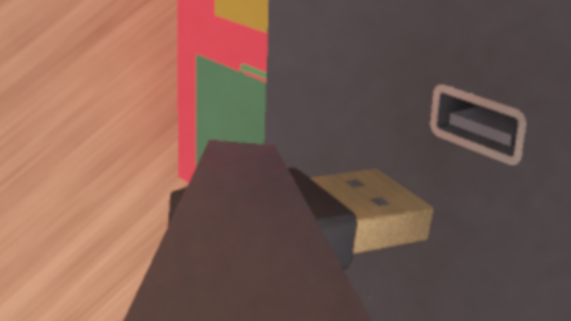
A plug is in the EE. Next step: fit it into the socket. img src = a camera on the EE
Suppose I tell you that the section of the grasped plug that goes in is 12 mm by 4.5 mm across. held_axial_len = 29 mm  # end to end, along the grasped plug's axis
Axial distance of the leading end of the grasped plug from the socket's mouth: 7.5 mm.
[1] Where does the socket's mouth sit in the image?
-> [475, 123]

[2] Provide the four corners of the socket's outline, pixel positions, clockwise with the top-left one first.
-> [439, 91], [519, 118], [514, 158], [436, 128]

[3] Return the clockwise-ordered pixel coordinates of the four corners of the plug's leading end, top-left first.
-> [376, 167], [435, 207], [428, 240], [371, 198]

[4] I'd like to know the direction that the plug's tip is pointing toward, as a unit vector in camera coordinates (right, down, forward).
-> [0.89, -0.12, 0.45]

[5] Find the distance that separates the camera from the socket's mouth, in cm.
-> 12.0 cm

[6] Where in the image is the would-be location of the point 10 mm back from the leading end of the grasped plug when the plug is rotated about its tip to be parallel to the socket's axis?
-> [341, 221]

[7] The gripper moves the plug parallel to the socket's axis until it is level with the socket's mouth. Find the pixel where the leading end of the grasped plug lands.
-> [443, 189]

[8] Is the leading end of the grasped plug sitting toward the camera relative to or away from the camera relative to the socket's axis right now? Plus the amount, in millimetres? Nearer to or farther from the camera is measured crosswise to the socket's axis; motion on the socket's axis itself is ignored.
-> away, 8.7 mm

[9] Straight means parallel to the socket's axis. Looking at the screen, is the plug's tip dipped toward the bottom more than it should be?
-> Yes

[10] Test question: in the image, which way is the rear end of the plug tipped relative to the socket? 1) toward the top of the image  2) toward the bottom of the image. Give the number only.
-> 1

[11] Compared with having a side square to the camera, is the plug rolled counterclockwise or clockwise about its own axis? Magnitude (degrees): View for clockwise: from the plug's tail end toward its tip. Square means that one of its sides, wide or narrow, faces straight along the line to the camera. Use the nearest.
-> clockwise, 31.5 deg

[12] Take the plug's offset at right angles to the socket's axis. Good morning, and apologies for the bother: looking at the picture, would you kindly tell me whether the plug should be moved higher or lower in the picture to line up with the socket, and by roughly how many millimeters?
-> Higher, by 6.8 mm

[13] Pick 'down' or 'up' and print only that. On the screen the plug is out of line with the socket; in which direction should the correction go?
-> up

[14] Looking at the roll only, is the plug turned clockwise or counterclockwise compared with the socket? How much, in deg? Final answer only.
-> clockwise, 3.8 deg

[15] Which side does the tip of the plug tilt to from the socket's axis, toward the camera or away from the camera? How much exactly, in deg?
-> toward, 5.0 deg

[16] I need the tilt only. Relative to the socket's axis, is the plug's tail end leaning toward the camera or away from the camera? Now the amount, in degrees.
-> away, 5.0 deg
